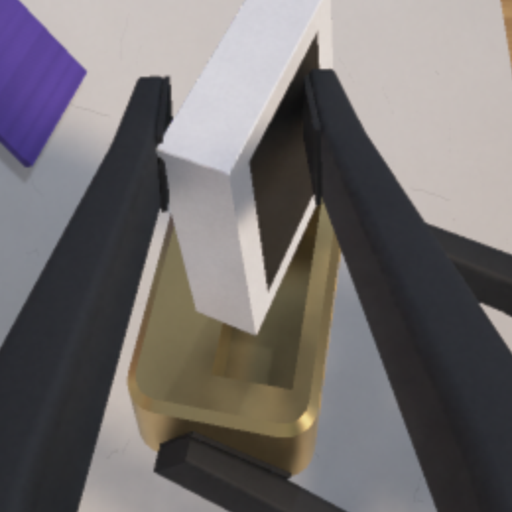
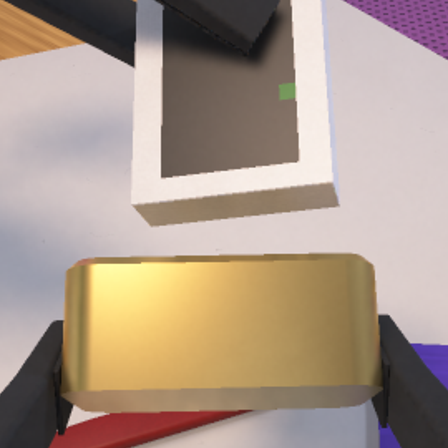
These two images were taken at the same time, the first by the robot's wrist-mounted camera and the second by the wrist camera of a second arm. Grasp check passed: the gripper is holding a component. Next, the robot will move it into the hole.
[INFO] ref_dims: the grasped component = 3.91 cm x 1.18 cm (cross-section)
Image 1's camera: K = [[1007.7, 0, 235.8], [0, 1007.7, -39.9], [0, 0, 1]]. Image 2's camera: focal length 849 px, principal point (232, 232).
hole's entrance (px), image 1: (271, 276)
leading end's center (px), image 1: (270, 232)
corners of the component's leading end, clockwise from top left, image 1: (281, 142), (336, 161), (256, 336), (196, 311)
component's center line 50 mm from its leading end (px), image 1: (248, 66)
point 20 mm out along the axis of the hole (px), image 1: (271, 225)
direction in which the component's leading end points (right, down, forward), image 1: [0.09, 0.70, 0.70]
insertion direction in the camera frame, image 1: [0.03, 0.69, 0.72]
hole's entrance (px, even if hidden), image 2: (226, 271)
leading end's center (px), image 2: (236, 206)
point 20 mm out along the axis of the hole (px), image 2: (224, 172)
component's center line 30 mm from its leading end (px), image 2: (233, 73)
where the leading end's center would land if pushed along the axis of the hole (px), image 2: (238, 271)
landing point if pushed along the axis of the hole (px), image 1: (270, 265)

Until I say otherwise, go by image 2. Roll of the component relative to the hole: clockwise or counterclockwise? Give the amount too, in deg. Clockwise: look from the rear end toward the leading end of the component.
clockwise, 14°

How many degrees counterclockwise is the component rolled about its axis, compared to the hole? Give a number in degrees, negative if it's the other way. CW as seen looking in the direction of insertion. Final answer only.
-14

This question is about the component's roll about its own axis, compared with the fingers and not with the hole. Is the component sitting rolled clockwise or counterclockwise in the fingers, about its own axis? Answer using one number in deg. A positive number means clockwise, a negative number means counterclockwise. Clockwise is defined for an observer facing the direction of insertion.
27

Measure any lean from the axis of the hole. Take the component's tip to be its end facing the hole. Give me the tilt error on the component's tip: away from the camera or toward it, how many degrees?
Toward the camera, 4°

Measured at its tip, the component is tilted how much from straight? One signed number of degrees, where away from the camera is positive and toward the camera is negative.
-4°

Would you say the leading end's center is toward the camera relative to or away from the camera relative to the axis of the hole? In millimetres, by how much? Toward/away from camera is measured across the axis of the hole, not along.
away, 0.6 mm

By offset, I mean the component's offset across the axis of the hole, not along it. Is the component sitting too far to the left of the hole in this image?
No

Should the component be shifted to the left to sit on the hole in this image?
Yes
